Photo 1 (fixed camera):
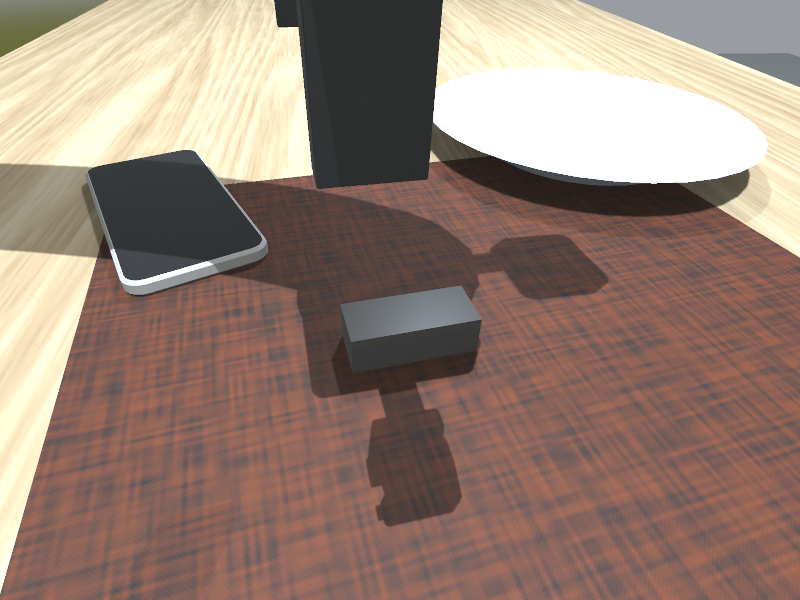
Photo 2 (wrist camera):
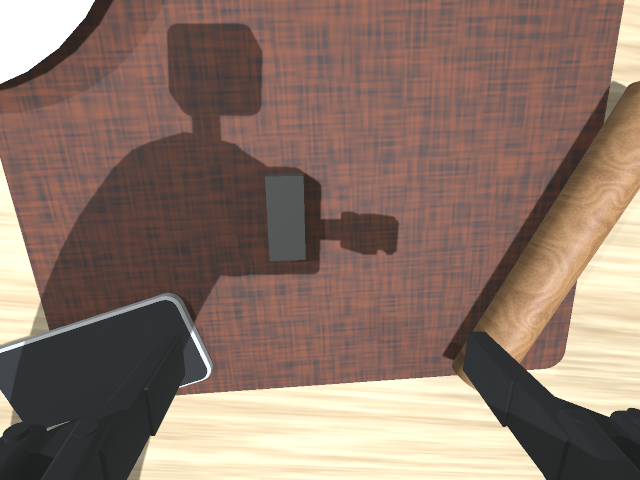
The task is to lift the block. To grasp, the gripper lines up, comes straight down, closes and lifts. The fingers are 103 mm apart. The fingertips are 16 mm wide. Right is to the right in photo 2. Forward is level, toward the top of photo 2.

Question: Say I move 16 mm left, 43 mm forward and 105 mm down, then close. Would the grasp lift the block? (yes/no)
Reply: yes

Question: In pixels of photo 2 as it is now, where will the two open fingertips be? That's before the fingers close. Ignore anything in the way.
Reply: (205, 192) and (372, 194)

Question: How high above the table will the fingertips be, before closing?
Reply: 5 mm

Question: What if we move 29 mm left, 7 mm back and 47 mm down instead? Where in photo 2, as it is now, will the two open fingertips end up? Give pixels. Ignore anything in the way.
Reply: (154, 313) and (364, 311)

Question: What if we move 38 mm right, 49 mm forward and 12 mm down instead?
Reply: (289, 211) and (566, 213)
